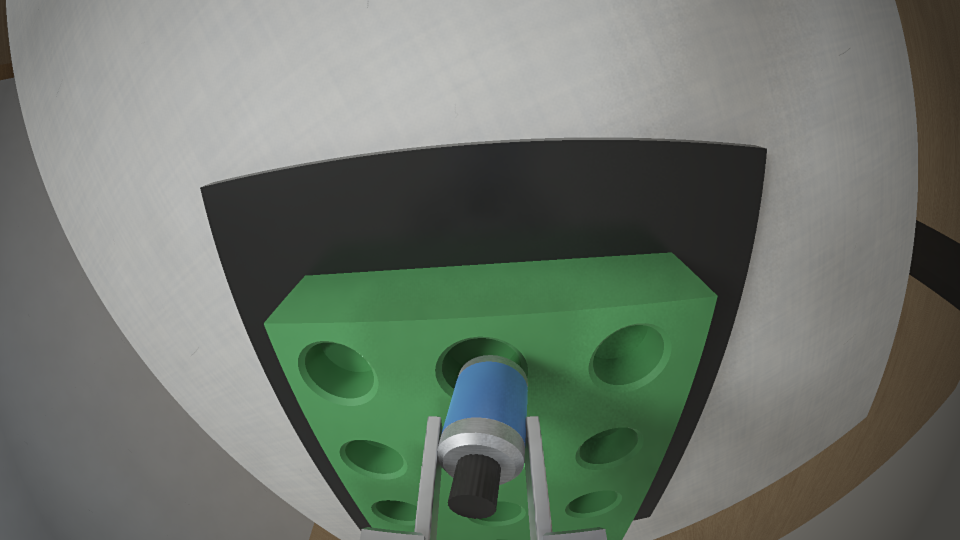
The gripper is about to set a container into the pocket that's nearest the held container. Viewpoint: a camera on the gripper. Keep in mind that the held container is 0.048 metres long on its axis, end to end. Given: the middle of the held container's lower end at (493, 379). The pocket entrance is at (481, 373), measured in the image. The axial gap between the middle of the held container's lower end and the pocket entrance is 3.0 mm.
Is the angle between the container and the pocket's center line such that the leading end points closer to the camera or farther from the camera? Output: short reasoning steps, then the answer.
If it were straight, the container would be seen about 42° from end-on
It's seen about 40° from end-on
Its back end leans 42 - 40 = 2° closer to the camera, so its leading end points farther from the camera
Final answer: farther

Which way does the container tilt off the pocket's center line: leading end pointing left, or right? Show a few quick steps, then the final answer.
Leading end at (493, 379)
30 mm back along its center line: (481, 450)
If it were straight, that would be at (495, 454)
The difference has a component of 14.1 px left
At about 3.9 px/mm, that's 14.1 / 3.9 = 3.6 mm
Its back end leans asin(3.6 / 30) = 7° that way, so its leading end points right
Final answer: right

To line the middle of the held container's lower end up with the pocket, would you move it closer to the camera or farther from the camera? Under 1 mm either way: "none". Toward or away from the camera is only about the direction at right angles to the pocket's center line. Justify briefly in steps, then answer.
Leading end at (493, 379), pocket at (481, 373)
Gap along the axis ≈ 3.0 mm
Pushed straight in, it lands at (493, 373)
Its miss has a component of 0.8 px closer to the camera
Scale that way ≈ 2.27 px/mm
Offset = 0.8 / 2.27 = 0.4 mm
Final answer: none

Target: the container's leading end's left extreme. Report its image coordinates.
(465, 377)

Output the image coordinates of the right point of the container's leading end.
(521, 380)

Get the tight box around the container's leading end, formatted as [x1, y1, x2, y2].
[465, 356, 521, 399]

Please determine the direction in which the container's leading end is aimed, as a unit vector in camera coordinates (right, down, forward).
[0.12, -0.37, 0.92]
